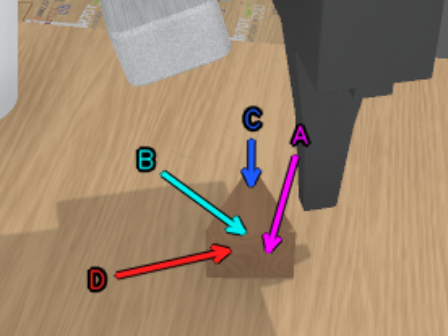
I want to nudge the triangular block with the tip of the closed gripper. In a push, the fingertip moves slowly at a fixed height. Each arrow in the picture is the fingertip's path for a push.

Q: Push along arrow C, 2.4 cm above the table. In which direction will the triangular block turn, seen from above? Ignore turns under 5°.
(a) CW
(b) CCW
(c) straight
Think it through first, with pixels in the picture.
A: The push goes from (251, 141) to (251, 183).
In the picture, it goes mostly down.
The center of mass is at (250, 231). Projected to the push's height, it's at (250, 217).
The push's line passes through the center of mass.
Pushing down, through the center of mass, slides it with almost no turn.
Answer: c
